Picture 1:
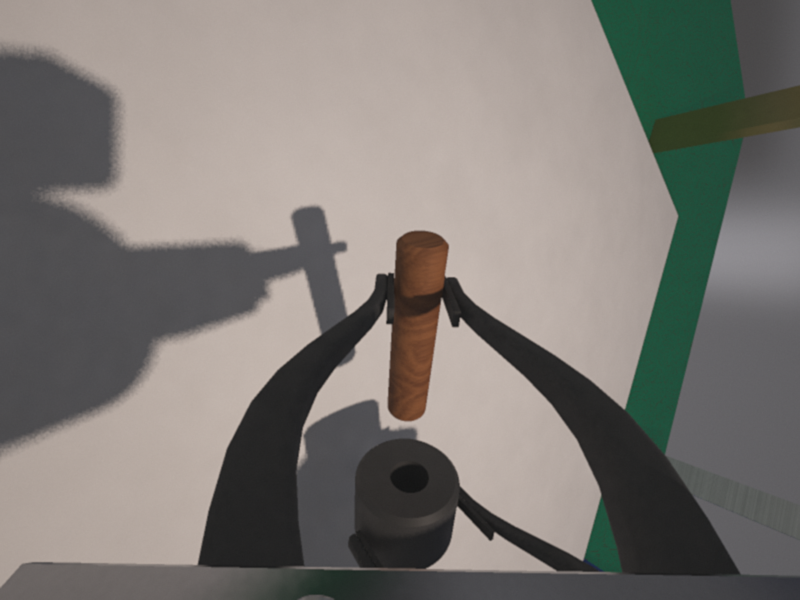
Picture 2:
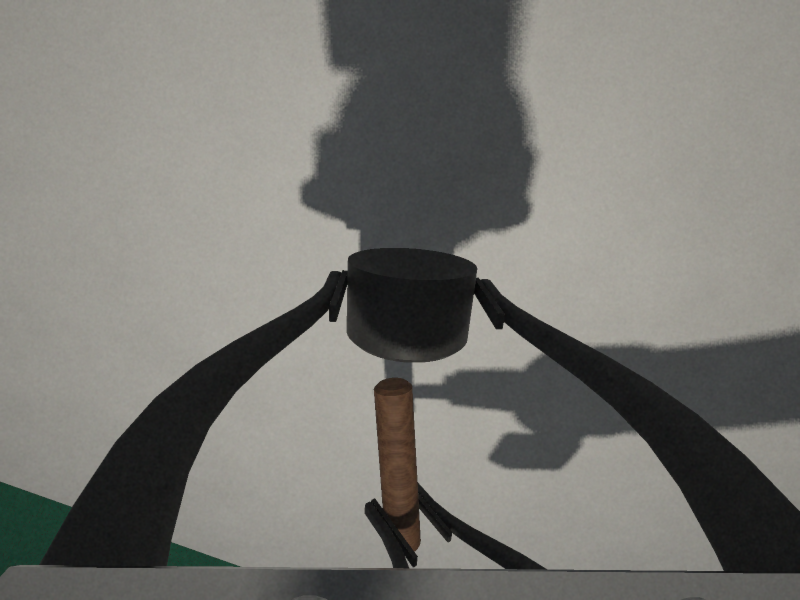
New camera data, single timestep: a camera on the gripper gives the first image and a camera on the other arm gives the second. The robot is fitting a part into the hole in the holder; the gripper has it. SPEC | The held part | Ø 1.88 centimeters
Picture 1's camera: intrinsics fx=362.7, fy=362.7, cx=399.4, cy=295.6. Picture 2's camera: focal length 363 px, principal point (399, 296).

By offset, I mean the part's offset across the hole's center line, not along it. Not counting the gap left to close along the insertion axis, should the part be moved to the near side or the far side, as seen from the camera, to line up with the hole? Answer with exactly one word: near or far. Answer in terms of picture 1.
near
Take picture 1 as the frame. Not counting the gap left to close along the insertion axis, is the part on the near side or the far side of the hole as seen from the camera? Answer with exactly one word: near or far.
far
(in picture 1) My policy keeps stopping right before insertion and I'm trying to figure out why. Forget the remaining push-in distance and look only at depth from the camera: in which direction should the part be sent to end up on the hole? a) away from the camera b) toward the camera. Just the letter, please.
b
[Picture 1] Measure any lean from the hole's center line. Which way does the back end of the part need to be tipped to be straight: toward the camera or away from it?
The back end needs to be tipped away from the camera.
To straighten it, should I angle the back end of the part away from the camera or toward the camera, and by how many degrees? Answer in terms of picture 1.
Away from the camera, 11 degrees
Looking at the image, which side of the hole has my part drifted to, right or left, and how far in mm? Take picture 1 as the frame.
Left, 4.3 mm
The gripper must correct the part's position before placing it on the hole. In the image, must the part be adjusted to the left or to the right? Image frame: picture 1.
To the right
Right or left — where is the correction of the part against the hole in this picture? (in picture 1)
Right
